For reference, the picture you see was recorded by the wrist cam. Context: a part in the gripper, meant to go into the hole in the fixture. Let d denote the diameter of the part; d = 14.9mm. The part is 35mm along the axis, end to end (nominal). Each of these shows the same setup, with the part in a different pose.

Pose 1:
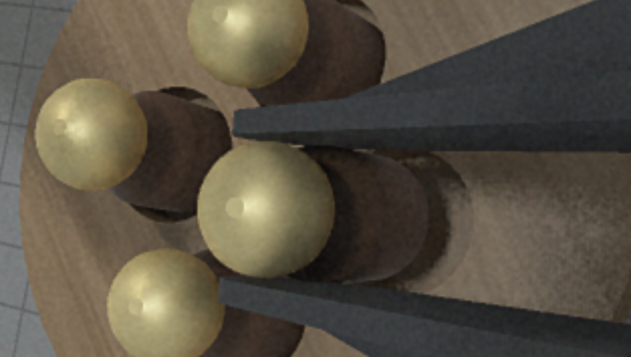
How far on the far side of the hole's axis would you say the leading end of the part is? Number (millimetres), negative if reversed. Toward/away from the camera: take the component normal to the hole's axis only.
2.5
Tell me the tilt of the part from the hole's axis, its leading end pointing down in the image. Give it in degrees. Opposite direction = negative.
-3

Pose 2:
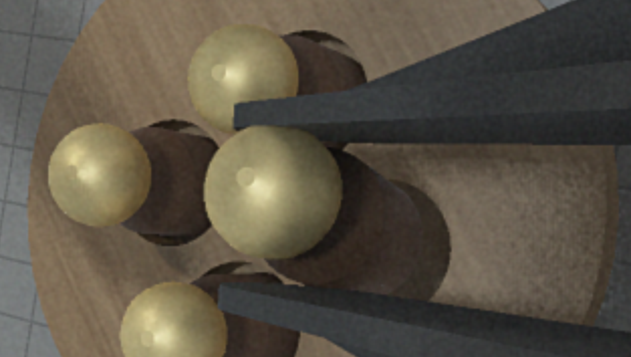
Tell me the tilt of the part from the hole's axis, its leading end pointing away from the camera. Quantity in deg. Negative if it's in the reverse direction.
1
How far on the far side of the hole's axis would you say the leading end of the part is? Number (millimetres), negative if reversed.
-2.4
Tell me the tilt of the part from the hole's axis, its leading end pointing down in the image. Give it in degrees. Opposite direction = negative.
9

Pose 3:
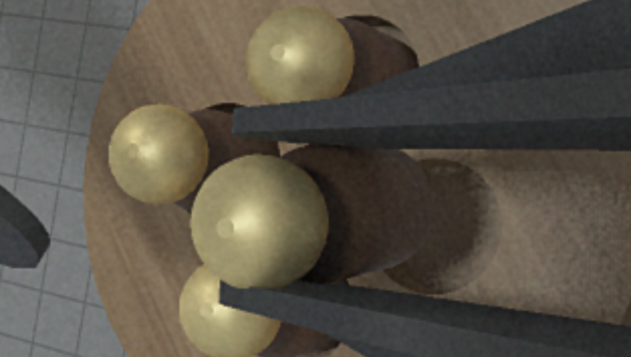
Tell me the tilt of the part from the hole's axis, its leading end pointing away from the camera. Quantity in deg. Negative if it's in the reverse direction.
-2
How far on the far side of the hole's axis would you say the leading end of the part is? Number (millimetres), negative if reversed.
0.3
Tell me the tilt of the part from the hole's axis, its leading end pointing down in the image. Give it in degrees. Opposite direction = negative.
-6
